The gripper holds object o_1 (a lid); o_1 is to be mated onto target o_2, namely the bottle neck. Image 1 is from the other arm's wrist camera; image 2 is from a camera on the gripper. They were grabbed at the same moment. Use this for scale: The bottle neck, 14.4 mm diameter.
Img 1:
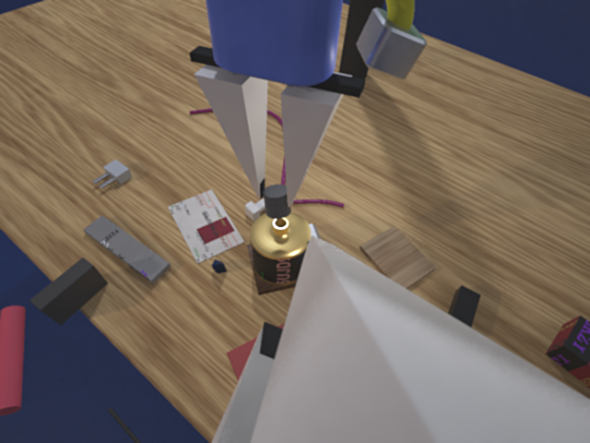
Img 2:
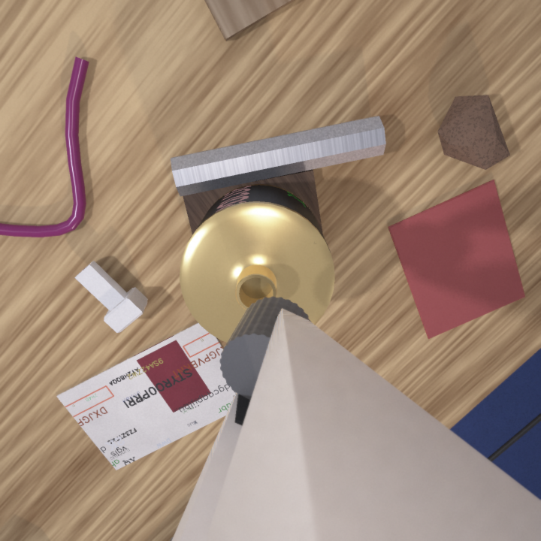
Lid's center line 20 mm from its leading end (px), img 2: [260, 367]
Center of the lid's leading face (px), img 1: [278, 211]
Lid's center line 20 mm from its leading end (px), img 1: [276, 191]
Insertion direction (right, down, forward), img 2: [0.00, -0.32, 0.95]
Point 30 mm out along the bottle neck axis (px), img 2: [252, 333]
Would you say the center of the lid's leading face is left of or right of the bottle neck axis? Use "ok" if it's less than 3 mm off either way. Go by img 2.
Right
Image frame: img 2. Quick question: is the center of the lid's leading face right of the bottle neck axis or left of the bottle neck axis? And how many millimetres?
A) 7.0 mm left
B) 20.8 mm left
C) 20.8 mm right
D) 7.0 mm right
D
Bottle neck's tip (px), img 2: [256, 293]
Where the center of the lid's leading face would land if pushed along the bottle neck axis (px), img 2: [276, 299]
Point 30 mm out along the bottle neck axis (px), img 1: [280, 199]
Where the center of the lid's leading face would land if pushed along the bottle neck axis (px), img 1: [278, 229]
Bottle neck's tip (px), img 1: [280, 223]
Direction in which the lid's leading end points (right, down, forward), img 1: [0.07, 0.81, 0.58]
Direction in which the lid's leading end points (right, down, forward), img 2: [0.23, -0.39, 0.89]
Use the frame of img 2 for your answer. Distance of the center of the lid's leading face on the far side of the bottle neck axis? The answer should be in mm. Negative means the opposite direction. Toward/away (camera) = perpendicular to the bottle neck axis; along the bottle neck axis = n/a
2.1
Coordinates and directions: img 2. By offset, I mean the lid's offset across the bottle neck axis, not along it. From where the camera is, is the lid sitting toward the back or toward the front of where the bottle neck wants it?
back
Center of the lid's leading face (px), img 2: [277, 328]
